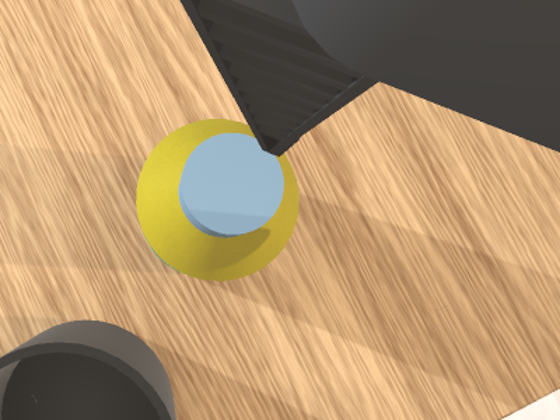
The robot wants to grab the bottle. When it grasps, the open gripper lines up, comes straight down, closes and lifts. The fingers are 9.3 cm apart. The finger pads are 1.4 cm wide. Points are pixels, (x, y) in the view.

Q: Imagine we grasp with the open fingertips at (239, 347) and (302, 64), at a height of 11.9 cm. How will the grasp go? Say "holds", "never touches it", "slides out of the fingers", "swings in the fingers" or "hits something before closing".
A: slides out of the fingers
